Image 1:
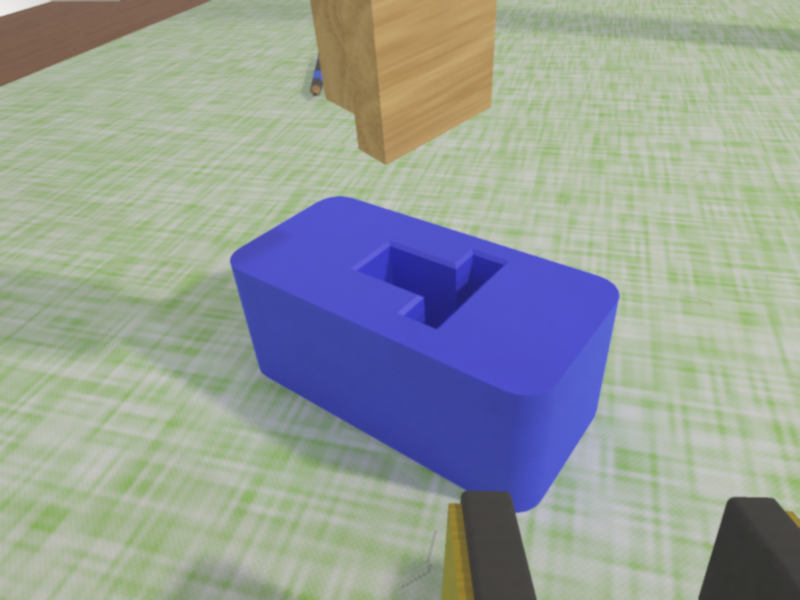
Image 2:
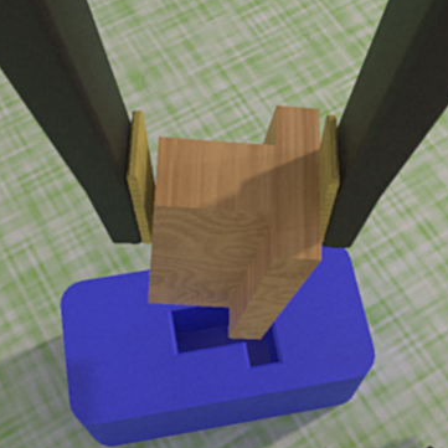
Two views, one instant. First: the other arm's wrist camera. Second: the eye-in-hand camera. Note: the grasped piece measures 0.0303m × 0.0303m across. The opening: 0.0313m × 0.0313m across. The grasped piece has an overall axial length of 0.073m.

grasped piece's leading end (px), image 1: (392,110)
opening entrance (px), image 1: (420,272)
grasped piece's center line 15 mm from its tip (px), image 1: (387,40)
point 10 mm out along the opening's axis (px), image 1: (418,239)
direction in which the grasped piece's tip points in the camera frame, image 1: [0.05, 0.70, 0.71]
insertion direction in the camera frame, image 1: [0.05, 0.80, 0.60]
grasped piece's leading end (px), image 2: (205,281)
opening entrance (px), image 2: (222,322)
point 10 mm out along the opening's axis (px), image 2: (221,312)
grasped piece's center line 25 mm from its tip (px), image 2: (214,254)
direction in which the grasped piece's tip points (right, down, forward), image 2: [-0.13, 0.31, 0.94]
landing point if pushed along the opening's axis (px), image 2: (208,329)
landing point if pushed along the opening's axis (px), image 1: (403,269)
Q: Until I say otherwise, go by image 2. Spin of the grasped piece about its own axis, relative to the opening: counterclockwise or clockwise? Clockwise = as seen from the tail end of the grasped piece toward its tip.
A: clockwise
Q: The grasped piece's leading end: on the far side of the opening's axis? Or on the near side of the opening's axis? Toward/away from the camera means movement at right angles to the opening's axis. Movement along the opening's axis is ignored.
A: near side
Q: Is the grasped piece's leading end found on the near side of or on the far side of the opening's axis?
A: near side
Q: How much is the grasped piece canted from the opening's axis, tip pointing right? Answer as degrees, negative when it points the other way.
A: -6
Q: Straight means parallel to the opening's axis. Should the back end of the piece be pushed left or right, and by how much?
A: Left, 6°
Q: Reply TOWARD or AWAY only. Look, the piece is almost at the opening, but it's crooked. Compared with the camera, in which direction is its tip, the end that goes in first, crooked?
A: AWAY
